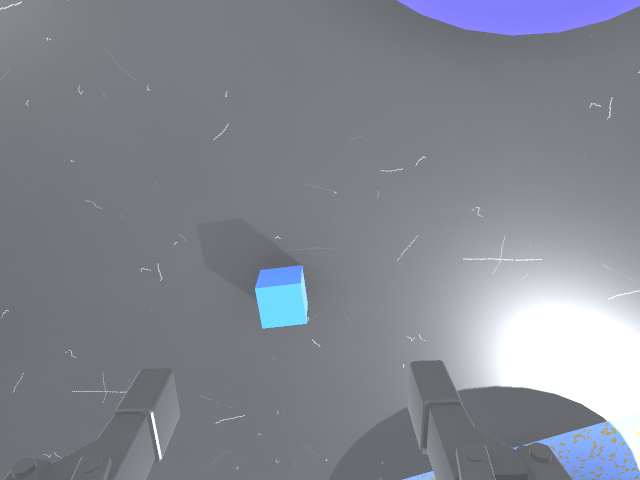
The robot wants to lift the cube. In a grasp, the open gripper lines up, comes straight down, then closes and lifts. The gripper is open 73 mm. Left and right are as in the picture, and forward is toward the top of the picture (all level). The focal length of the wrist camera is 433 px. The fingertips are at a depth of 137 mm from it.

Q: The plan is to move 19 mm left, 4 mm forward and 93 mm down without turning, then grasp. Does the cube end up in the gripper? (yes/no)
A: no
